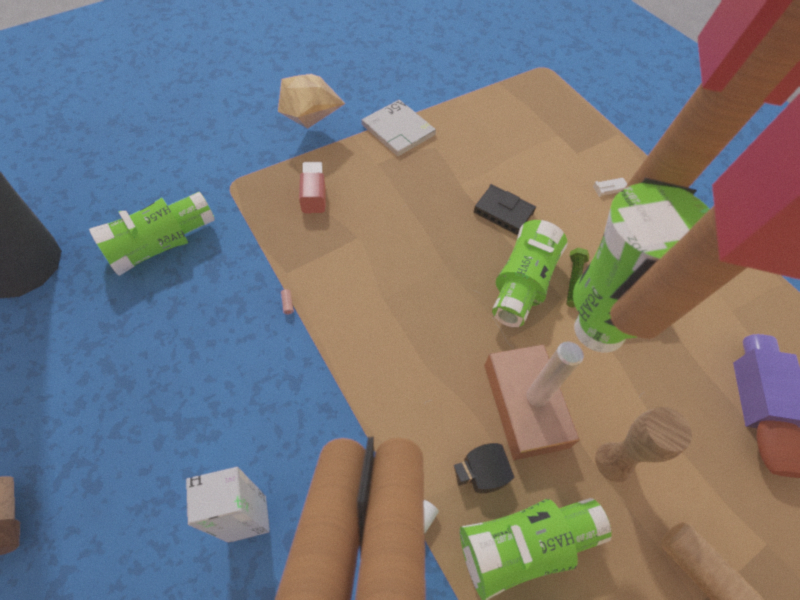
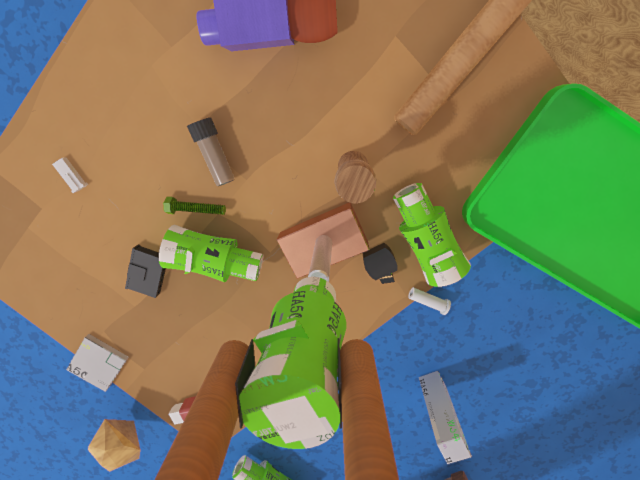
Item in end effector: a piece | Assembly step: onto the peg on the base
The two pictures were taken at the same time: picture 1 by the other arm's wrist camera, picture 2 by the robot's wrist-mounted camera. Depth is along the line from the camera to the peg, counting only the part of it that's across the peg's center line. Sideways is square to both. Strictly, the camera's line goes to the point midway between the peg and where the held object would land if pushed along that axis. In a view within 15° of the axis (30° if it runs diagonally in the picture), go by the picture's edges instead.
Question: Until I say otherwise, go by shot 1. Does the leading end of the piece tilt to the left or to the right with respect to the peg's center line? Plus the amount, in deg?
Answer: right, 5.0°
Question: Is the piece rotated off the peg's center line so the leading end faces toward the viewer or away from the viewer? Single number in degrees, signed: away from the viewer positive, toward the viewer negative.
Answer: -0.4
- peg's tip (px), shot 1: x=571, y=352
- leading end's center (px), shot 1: x=599, y=330
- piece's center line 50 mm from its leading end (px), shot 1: x=639, y=262
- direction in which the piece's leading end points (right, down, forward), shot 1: [0.01, 0.57, 0.82]
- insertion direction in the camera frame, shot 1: [-0.05, 0.52, 0.86]
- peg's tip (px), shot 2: x=318, y=280
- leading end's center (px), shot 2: x=314, y=294
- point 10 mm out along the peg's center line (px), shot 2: x=317, y=288
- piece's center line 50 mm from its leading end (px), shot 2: x=299, y=364
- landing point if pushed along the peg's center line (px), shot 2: x=318, y=273
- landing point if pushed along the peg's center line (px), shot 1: x=580, y=354
